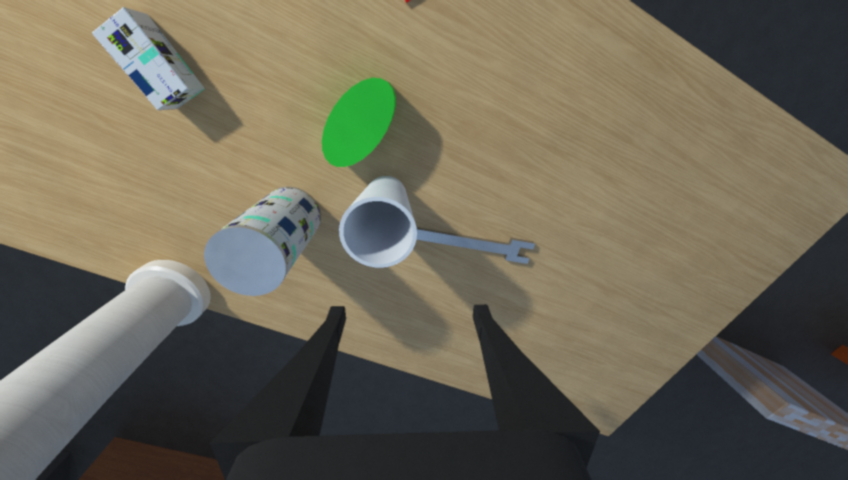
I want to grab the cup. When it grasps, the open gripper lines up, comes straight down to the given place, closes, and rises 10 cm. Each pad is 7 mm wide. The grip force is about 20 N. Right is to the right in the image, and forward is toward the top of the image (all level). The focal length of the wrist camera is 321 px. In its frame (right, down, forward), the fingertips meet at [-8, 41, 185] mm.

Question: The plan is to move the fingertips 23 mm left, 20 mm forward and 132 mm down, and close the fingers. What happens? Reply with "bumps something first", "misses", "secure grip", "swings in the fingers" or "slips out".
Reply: secure grip

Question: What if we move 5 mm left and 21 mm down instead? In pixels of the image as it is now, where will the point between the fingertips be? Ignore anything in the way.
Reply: [402, 291]

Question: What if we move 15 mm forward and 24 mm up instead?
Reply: [409, 318]

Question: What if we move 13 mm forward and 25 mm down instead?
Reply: [409, 270]

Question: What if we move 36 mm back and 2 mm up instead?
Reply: [411, 361]
